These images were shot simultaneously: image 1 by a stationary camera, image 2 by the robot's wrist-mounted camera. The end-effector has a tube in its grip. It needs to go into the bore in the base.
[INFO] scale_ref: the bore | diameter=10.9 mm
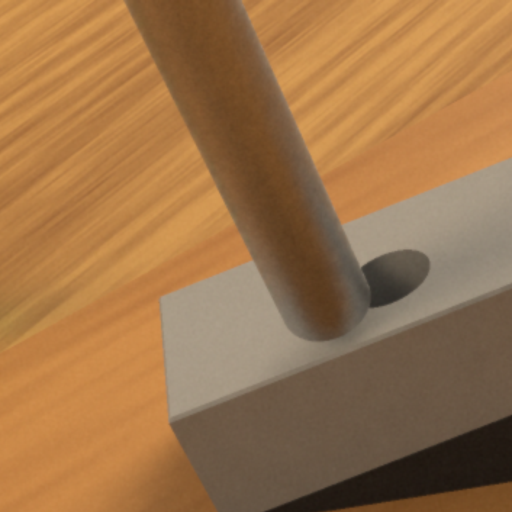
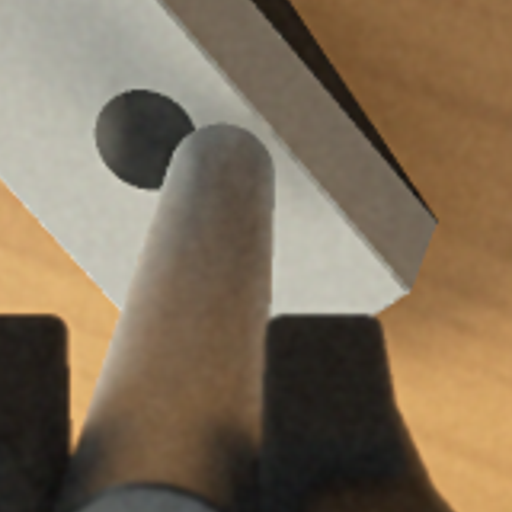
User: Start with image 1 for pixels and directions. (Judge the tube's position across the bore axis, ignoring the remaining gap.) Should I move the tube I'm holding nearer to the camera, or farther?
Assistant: I should move it farther.
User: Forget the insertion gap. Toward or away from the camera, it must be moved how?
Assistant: Away from the camera
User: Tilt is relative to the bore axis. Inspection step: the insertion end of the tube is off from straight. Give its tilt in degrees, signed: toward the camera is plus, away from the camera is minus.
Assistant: -20°
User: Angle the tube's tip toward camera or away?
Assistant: toward
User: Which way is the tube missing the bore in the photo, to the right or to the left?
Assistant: It's missing it to the left.
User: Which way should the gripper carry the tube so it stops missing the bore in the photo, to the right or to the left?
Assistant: It should carry it to the right.
